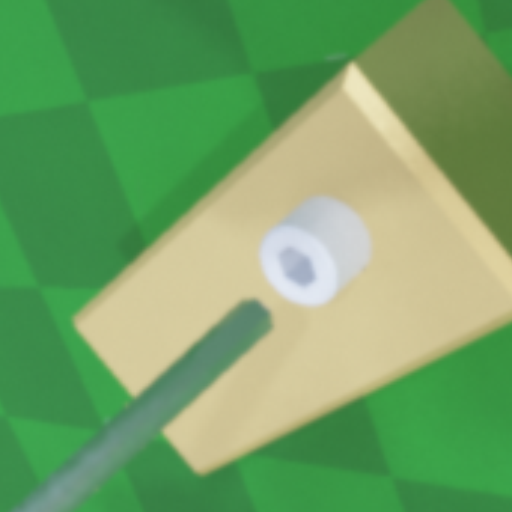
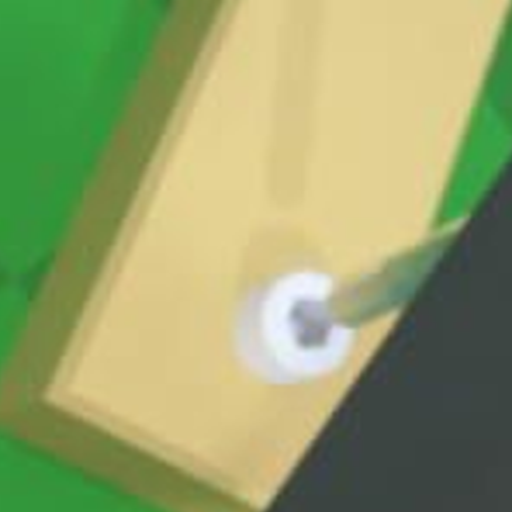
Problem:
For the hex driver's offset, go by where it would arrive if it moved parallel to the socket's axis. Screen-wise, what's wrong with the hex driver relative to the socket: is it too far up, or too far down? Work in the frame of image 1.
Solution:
It's too far down on the screen.
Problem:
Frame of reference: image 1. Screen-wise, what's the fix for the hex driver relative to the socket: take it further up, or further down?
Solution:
Take it further up on the screen.
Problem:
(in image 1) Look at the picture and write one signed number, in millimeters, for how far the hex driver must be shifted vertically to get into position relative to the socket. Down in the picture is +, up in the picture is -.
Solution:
-1 mm
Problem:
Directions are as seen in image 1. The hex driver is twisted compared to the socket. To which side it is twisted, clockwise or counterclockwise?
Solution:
Clockwise
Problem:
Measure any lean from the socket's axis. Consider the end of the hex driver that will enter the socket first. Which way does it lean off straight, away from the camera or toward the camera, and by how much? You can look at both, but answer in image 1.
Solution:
Toward the camera, 6°
